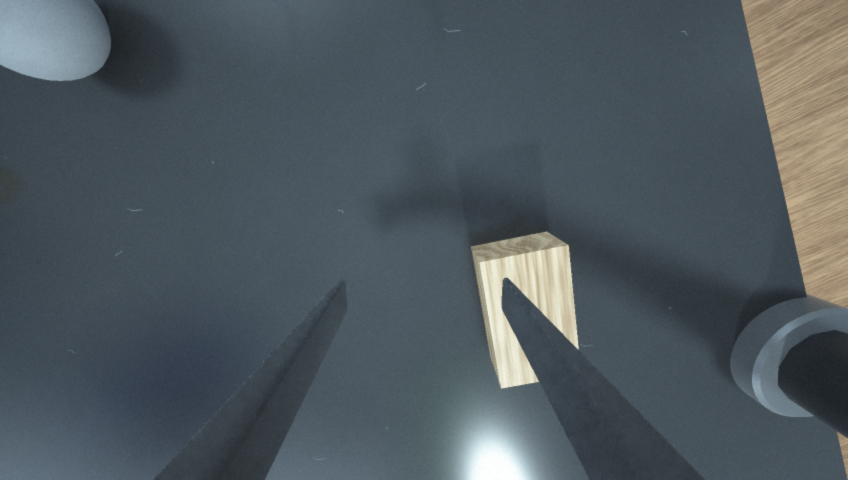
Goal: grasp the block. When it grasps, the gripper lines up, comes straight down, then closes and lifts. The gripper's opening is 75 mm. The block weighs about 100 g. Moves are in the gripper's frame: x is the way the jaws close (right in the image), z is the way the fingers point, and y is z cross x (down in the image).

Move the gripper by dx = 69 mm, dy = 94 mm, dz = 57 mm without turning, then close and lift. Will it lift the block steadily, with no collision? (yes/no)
no

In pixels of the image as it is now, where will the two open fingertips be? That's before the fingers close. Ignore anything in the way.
(468, 380) and (571, 379)

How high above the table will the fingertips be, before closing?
16 mm

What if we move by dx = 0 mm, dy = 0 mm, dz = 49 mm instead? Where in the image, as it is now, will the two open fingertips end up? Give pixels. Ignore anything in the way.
(364, 262) and (483, 261)

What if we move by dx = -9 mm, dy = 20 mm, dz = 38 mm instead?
(348, 299) and (470, 298)

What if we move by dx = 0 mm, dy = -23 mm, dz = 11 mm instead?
(348, 241) and (499, 240)

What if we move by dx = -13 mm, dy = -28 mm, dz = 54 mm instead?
(341, 216) and (461, 215)

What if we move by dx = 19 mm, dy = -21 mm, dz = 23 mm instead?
(389, 239) and (529, 238)

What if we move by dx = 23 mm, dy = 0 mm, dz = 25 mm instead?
(398, 275) and (532, 274)

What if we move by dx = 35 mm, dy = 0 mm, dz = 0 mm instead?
(419, 293) and (575, 292)

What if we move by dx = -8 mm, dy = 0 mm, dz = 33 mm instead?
(345, 271) and (473, 269)
